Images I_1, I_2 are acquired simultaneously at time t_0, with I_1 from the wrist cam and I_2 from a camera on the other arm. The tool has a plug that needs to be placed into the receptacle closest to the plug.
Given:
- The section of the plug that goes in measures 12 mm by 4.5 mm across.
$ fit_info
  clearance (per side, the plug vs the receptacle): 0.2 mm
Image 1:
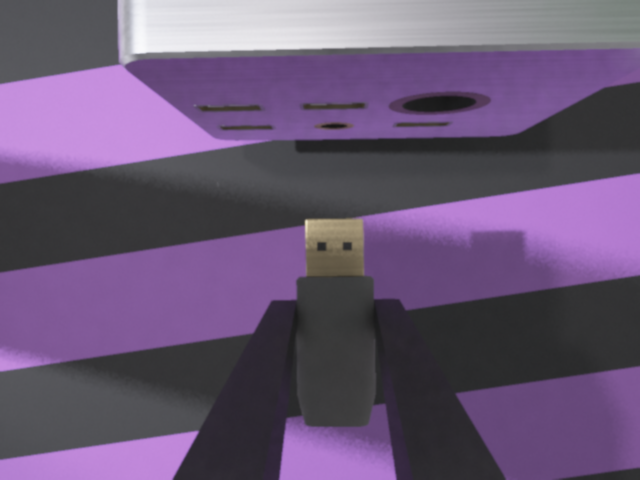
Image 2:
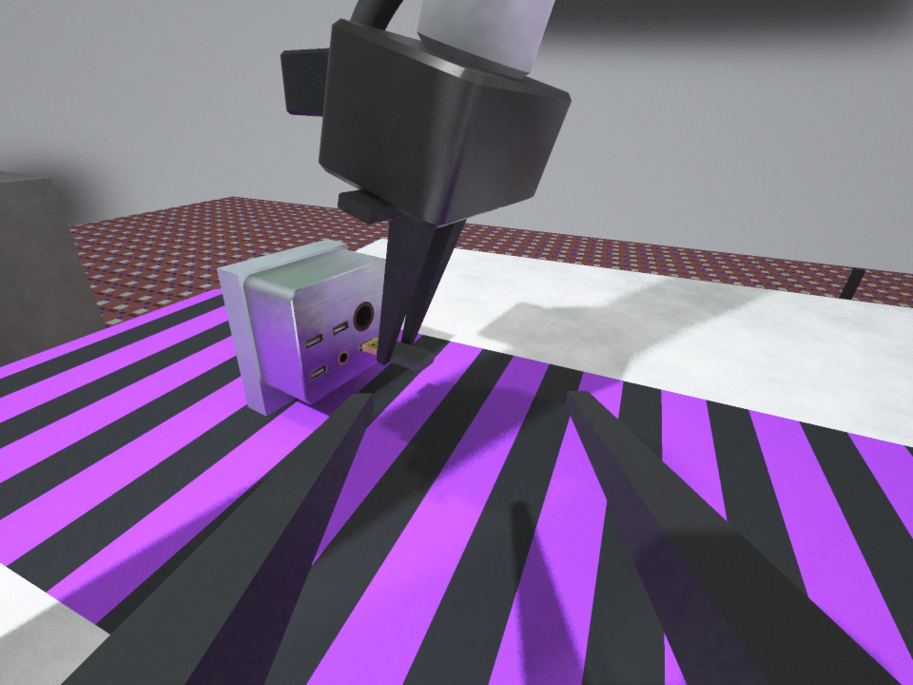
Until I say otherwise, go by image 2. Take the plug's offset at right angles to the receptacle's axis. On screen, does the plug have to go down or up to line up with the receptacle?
Up
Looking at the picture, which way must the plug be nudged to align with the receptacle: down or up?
Up
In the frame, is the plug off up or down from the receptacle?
down
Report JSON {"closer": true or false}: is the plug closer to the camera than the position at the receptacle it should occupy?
{"closer": false}
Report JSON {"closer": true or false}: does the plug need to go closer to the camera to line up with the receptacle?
{"closer": true}
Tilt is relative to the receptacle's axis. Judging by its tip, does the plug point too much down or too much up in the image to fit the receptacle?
down
